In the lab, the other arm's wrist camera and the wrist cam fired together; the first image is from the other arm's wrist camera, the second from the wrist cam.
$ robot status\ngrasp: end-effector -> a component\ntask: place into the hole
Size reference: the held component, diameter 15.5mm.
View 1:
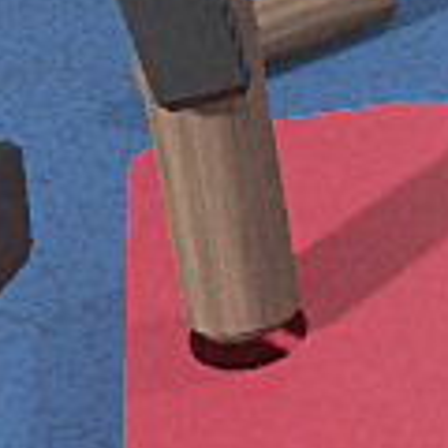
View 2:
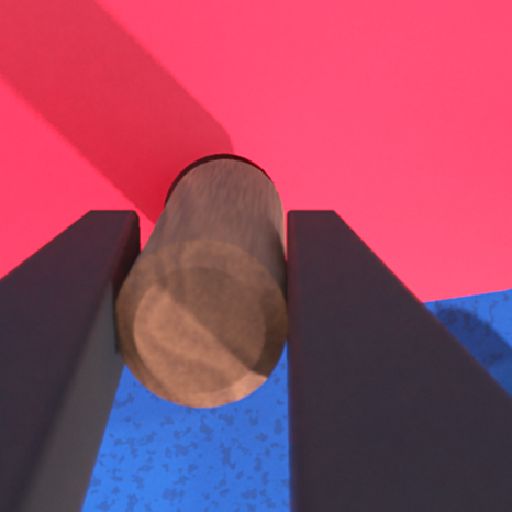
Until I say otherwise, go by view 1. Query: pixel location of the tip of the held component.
(246,323)
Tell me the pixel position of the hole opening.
(248,332)
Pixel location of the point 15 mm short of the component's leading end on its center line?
(228,219)
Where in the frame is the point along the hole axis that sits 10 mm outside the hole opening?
(237,273)
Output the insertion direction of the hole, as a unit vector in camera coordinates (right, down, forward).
[0.05, 0.84, 0.54]
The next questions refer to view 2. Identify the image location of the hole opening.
(222,213)
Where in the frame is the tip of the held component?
(226,214)
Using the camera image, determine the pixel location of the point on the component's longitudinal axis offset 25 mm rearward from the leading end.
(217,253)
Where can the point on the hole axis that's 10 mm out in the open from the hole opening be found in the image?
(239,224)
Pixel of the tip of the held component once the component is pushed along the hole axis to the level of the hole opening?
(223,213)
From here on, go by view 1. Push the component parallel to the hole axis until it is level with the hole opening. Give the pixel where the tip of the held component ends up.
(248,333)
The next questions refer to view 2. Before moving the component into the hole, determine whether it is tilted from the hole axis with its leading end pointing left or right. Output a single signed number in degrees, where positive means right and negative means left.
15
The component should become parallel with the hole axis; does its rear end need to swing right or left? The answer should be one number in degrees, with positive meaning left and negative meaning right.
-15
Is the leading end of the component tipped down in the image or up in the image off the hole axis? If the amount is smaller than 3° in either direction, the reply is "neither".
neither
